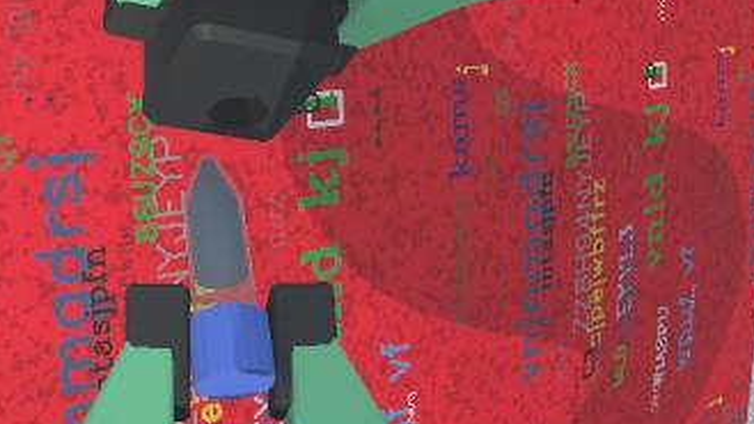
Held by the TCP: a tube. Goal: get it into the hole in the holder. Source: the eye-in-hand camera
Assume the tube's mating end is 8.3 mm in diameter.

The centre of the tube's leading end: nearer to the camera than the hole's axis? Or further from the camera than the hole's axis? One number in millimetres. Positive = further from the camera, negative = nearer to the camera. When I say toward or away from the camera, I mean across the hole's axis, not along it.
0.1
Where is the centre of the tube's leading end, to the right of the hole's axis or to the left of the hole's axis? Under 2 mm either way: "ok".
Left
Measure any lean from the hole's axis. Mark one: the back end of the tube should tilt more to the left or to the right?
left
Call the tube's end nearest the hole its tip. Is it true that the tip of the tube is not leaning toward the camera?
Yes
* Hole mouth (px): (238, 113)
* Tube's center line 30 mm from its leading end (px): (230, 350)
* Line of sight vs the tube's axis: 54°
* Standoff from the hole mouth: 7.3 mm
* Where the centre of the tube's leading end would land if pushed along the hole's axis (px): (206, 114)
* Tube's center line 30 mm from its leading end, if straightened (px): (210, 362)
